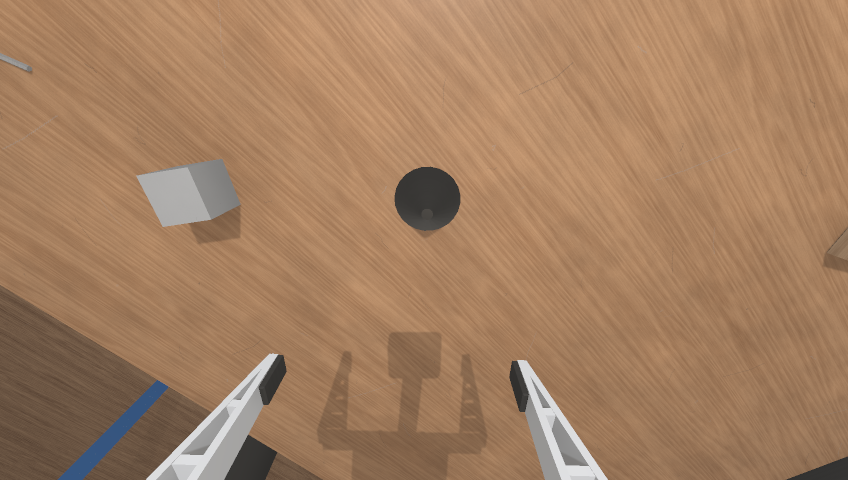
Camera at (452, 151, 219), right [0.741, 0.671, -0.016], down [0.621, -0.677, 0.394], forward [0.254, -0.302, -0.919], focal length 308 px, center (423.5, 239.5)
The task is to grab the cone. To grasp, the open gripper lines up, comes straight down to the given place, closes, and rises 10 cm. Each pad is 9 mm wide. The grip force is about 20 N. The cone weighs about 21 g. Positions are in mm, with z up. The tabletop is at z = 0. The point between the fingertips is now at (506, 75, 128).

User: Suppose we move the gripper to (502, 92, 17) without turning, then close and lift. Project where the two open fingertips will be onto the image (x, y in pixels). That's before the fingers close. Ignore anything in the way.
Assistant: (361, 227) and (487, 230)

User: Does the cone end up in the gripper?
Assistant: No

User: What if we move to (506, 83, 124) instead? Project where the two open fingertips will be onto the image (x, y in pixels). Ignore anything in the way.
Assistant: (300, 344) and (523, 350)

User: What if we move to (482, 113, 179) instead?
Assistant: (165, 389) and (652, 402)

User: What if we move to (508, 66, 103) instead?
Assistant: (303, 335) and (487, 339)

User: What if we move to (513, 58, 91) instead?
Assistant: (310, 333) and (478, 338)
